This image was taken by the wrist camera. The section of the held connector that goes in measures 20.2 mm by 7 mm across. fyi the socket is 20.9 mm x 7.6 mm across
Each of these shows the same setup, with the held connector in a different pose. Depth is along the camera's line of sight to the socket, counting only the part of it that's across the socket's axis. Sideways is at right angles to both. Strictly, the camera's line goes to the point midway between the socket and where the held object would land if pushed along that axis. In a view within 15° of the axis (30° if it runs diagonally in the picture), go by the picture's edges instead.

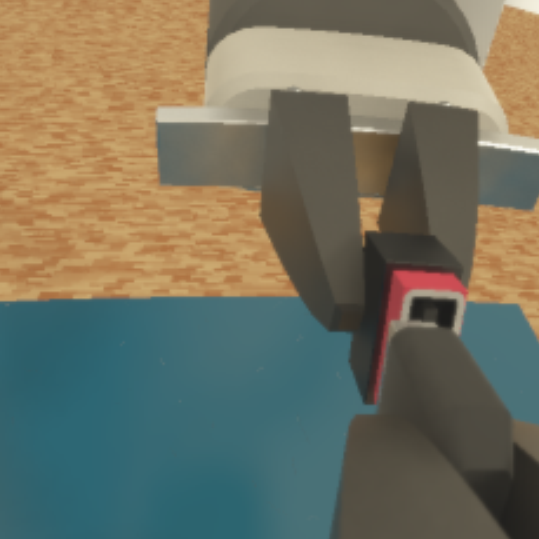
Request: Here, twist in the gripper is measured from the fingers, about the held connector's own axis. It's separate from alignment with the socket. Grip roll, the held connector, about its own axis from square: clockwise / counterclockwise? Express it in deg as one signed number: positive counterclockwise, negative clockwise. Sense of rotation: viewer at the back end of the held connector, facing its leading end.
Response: 0
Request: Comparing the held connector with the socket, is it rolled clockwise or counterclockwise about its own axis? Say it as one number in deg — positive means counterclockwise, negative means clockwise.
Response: 0
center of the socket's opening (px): [424, 358]

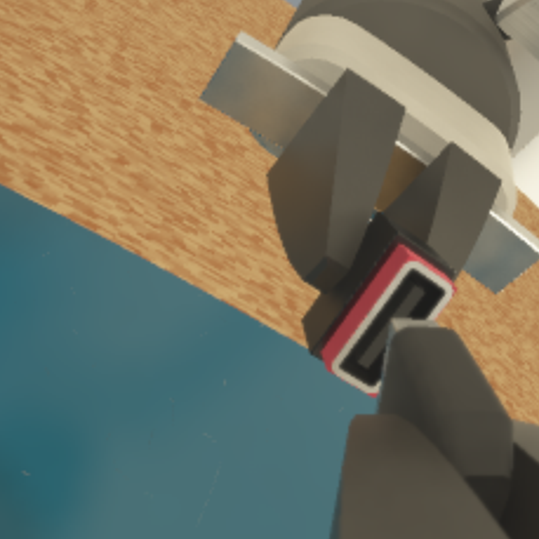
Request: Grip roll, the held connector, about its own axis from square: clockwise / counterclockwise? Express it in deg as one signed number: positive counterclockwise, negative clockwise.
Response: 0
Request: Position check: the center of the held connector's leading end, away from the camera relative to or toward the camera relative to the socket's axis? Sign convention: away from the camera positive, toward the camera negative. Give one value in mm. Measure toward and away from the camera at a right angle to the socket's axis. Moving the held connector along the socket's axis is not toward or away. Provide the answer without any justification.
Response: 2.1
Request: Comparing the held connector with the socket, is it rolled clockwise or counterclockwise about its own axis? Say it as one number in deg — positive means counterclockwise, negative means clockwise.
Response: 29
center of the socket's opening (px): [392, 329]

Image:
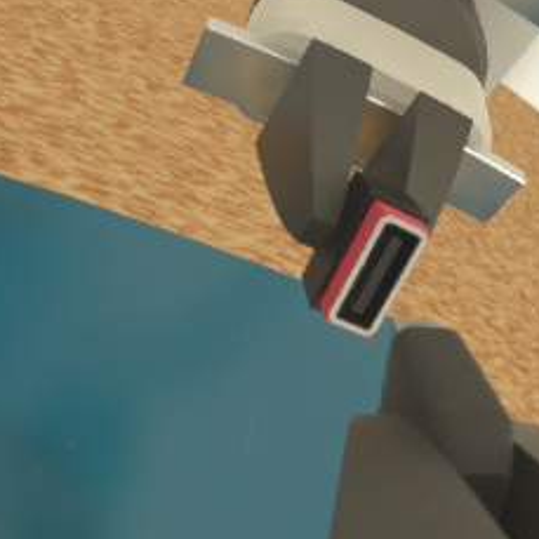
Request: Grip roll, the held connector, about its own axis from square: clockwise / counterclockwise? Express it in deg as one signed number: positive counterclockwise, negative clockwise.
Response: 0
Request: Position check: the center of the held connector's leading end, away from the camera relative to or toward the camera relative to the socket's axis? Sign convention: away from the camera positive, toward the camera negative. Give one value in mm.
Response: 3.1
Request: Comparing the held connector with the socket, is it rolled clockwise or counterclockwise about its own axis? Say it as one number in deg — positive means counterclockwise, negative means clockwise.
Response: 21
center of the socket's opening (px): [377, 277]

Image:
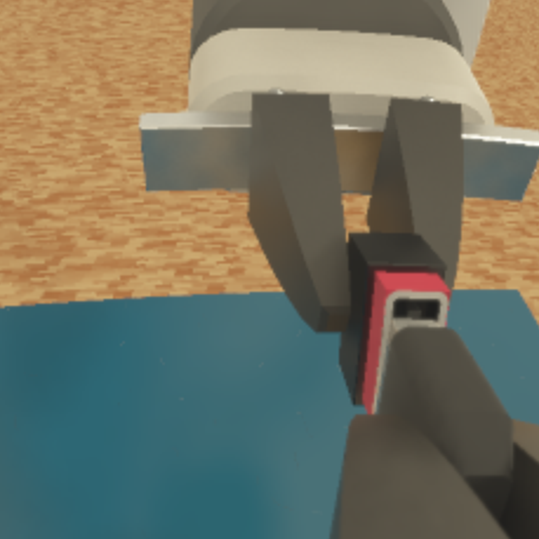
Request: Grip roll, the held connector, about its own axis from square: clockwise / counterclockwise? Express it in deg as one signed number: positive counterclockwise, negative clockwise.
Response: 0
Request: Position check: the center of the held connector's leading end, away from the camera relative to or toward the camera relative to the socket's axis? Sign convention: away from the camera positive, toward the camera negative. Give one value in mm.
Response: -1.5
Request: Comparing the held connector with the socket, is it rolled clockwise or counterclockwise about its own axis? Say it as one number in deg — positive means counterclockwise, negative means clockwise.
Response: -2
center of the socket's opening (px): [409, 359]

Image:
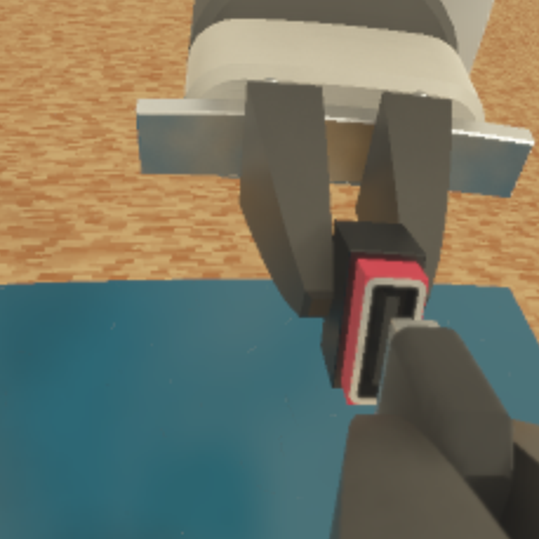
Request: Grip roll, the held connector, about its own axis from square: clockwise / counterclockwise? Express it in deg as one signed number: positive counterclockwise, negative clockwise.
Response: 0
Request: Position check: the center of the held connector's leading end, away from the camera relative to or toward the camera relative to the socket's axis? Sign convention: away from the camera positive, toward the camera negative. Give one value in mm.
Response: 0.0
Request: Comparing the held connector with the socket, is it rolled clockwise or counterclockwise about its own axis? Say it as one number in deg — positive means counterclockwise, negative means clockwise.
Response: 0
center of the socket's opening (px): [387, 344]

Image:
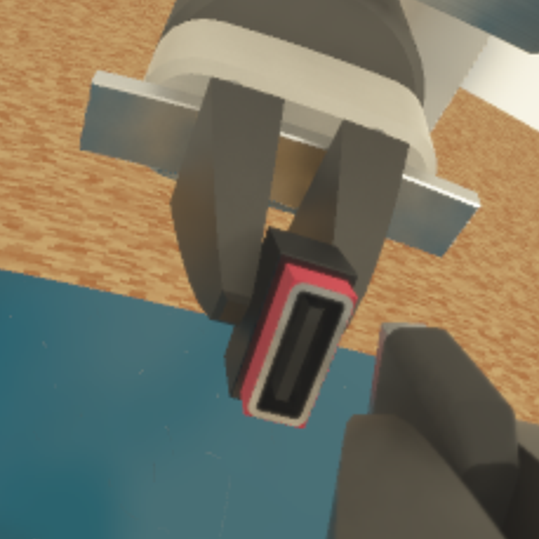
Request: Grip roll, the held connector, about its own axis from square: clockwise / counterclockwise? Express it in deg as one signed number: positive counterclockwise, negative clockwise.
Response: 0
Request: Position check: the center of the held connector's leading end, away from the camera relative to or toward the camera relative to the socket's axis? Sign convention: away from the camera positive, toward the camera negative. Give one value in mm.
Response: 7.5
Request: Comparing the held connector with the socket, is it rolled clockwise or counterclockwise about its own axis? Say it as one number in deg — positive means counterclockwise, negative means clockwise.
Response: 15
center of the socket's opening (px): [299, 357]

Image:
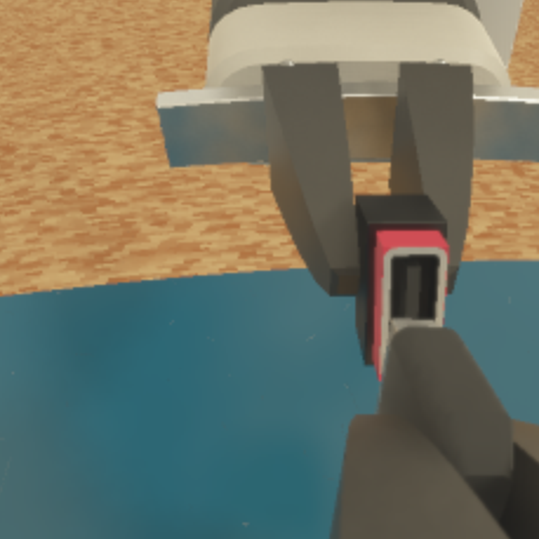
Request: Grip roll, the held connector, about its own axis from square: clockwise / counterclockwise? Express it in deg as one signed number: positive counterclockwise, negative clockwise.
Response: 0
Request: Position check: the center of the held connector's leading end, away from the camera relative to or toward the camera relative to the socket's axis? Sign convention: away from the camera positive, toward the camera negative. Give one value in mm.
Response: 4.0
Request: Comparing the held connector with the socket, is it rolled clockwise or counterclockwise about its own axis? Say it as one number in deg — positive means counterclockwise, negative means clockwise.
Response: -6
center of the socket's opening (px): [412, 316]
